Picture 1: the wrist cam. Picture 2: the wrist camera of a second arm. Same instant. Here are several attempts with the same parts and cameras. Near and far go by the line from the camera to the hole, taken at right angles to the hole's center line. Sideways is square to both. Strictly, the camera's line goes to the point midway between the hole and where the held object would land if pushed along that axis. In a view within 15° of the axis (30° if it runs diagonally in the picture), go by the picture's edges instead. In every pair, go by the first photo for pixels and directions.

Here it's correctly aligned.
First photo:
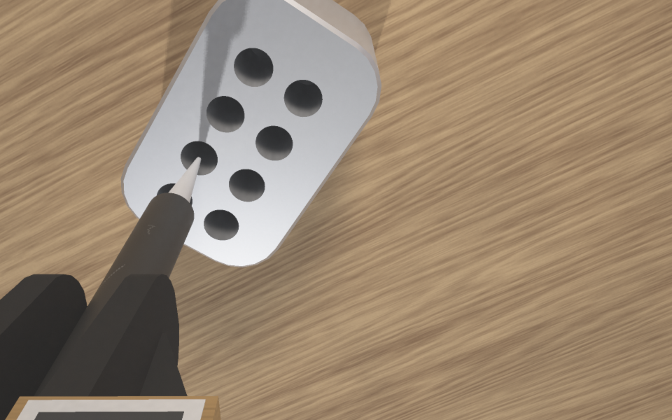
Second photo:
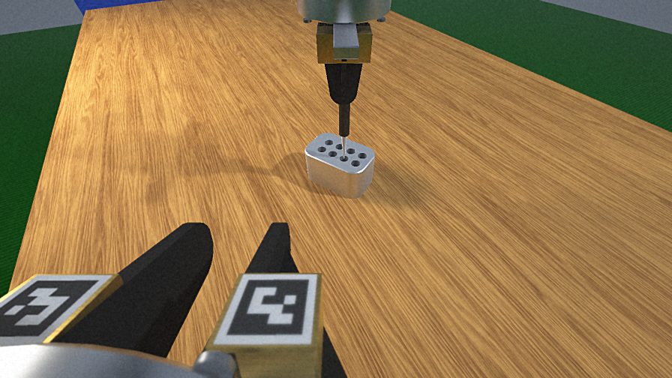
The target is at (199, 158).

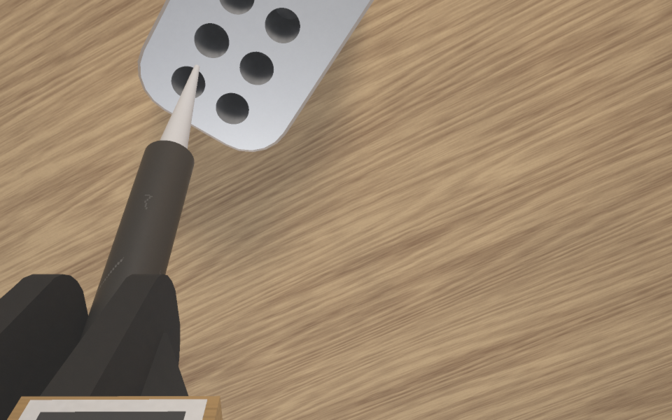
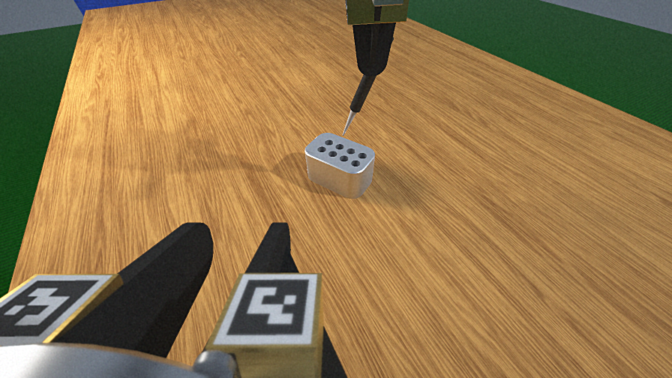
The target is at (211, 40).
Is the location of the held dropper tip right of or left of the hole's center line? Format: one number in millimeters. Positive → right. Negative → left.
1
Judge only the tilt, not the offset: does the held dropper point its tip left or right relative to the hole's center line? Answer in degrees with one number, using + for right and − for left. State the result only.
2

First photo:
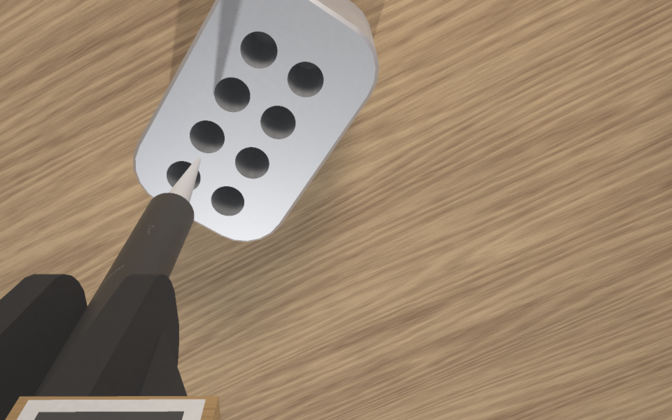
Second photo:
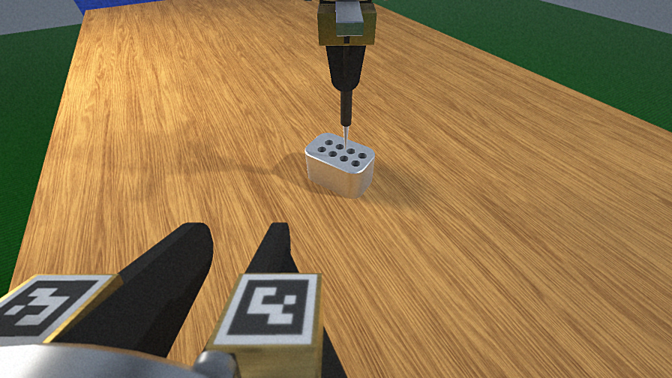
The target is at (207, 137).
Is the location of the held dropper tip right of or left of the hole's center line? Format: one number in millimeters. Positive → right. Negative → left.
1
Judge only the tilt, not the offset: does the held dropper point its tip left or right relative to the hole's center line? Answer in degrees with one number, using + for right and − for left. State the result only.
0

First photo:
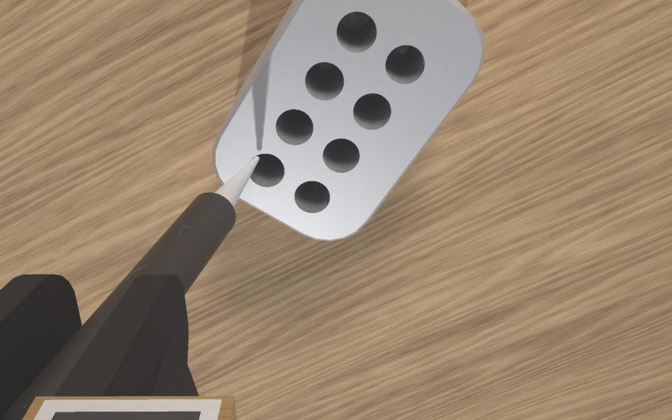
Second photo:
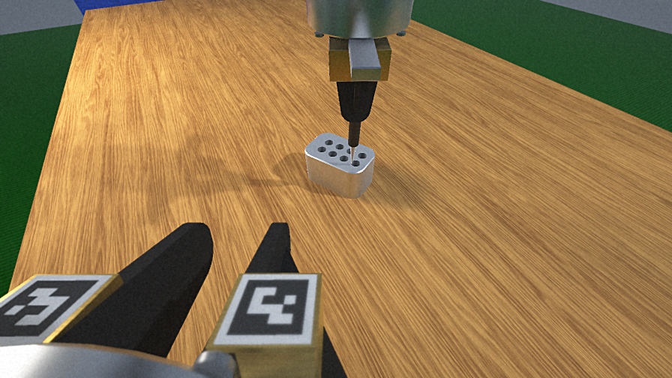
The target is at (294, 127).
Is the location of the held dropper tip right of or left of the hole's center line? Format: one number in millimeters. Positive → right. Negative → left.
-7
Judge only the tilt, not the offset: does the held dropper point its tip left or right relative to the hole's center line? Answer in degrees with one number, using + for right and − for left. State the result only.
10

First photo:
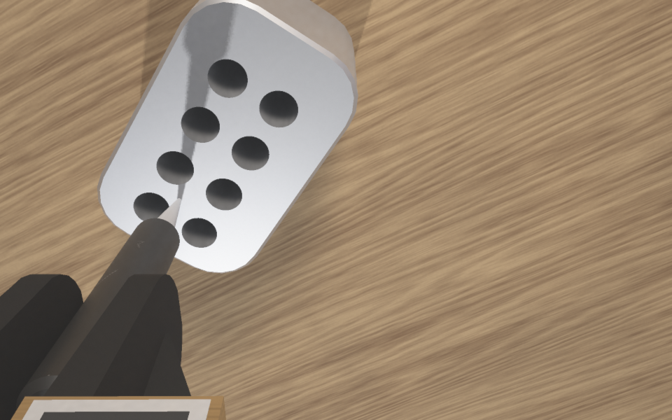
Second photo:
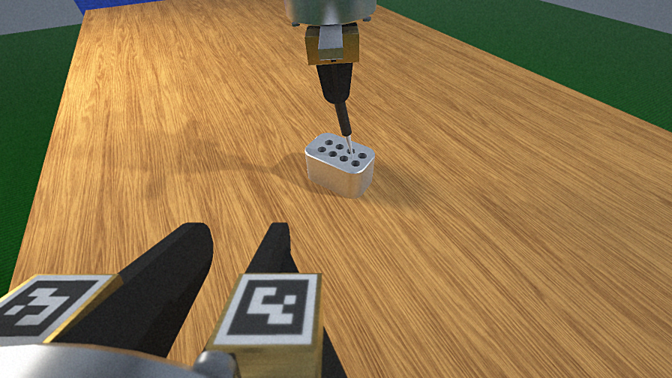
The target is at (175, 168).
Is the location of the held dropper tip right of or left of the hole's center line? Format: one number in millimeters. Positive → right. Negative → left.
4

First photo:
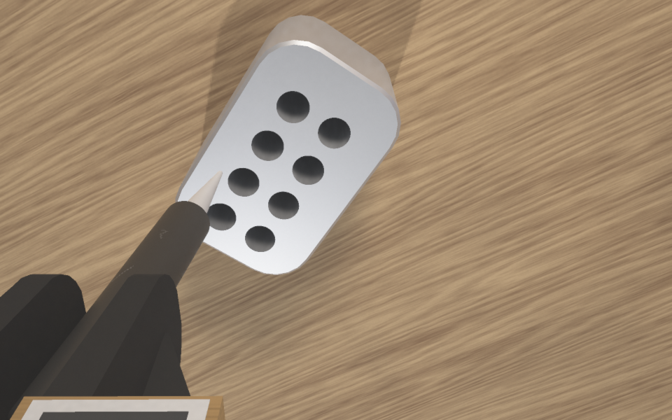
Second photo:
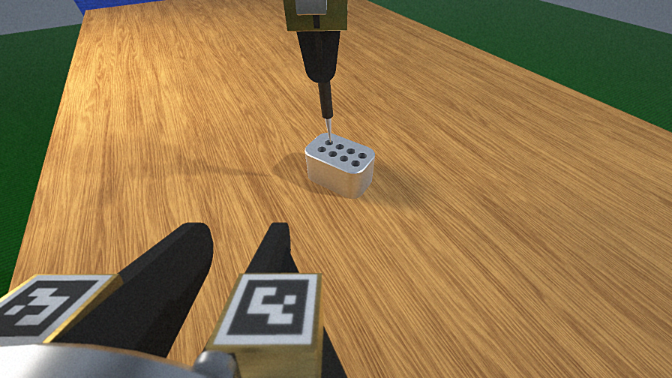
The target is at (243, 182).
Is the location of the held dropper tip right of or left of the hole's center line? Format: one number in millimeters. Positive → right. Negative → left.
-6
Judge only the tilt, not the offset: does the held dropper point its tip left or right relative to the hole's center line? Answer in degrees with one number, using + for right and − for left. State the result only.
5
